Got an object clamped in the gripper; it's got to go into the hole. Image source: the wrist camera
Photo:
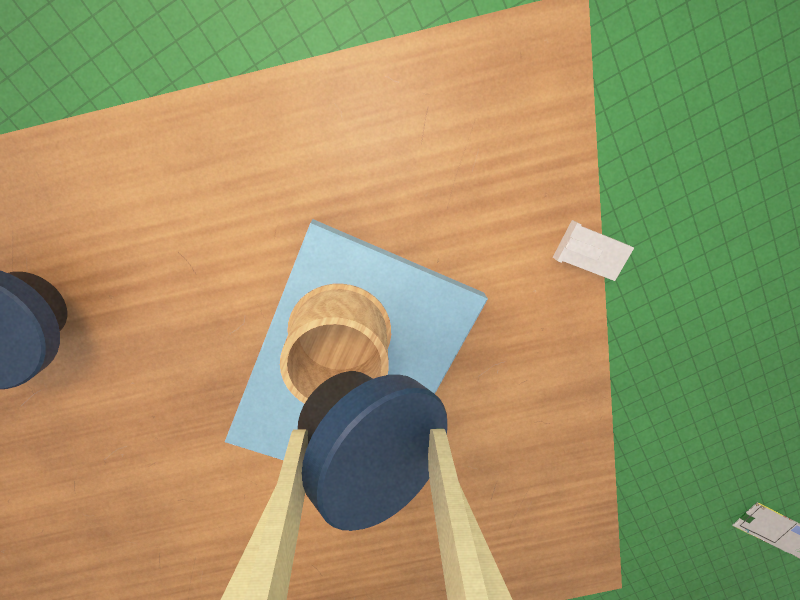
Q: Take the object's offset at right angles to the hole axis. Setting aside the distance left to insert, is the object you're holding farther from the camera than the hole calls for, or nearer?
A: Farther

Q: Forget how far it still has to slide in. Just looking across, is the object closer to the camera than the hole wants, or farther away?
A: farther away

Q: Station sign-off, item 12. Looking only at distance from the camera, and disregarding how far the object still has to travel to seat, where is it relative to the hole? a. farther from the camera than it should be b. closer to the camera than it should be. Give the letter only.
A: a

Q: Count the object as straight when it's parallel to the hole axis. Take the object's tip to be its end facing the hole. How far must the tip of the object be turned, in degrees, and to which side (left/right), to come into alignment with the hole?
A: 35 degrees, right

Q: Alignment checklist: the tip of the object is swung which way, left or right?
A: left

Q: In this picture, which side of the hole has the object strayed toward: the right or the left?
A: It has strayed toward the right.
